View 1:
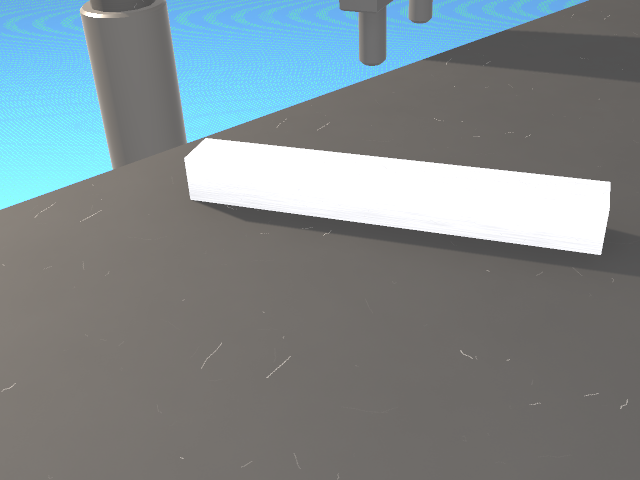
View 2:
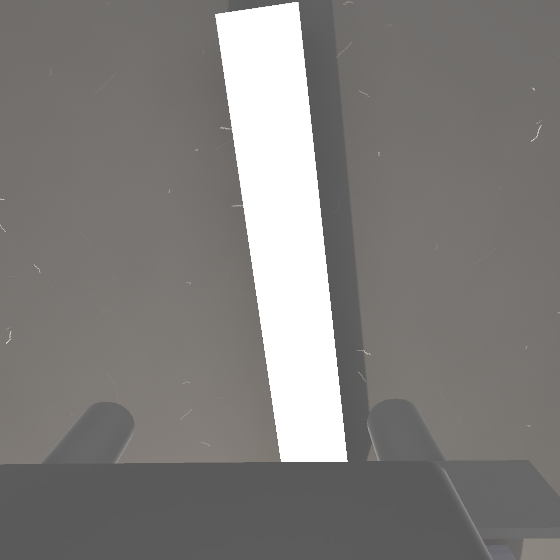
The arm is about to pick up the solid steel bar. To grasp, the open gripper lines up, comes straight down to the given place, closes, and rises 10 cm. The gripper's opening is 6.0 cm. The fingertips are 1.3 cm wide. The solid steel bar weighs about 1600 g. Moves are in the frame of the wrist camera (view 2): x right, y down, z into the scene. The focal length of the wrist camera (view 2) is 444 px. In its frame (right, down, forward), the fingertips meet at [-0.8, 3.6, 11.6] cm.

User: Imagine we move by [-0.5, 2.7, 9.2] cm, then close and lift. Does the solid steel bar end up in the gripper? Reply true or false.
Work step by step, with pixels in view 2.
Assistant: Open fingertips: [189, 417] and [317, 415]
Their height above the table: 1.7 cm
Way in: a finger hits the solid steel bar at [343, 422].
Answer: false

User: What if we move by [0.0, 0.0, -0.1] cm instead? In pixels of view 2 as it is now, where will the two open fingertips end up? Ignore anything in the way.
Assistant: [135, 420] and [366, 417]

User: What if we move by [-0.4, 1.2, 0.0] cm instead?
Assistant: [123, 465] and [351, 463]

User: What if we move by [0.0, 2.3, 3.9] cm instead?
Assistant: [172, 450] and [344, 448]

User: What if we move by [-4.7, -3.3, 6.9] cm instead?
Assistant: [76, 288] and [219, 286]
